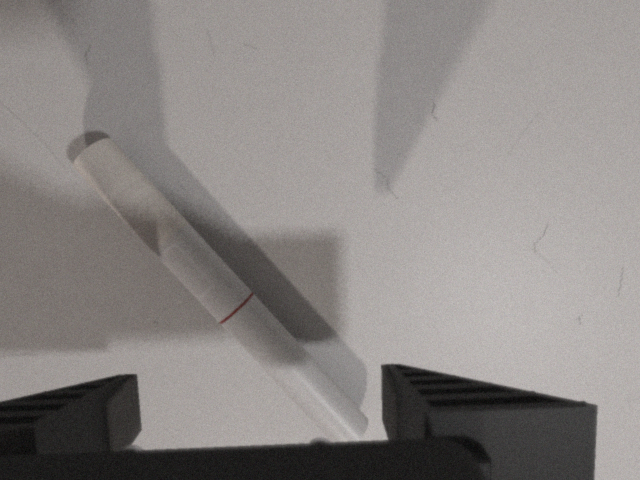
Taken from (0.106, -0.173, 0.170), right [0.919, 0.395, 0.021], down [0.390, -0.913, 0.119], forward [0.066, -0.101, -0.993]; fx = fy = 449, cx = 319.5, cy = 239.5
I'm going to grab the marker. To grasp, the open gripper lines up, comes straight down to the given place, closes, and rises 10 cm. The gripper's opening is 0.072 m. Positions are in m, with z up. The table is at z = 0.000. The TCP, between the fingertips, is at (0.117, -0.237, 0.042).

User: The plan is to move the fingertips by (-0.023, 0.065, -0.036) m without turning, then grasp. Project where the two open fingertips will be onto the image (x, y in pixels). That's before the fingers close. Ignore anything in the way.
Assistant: (181, 171) and (381, 165)

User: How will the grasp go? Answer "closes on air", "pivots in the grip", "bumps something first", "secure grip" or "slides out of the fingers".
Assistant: bumps something first
